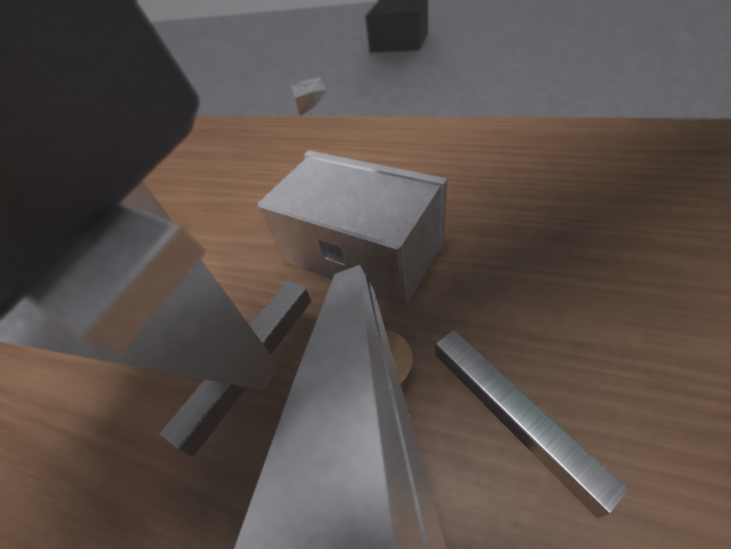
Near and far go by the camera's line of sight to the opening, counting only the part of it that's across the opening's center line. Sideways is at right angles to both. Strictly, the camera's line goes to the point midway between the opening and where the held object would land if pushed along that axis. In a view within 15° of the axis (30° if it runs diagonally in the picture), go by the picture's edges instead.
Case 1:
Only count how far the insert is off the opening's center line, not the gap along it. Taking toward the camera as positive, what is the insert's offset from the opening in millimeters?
-4.8 mm
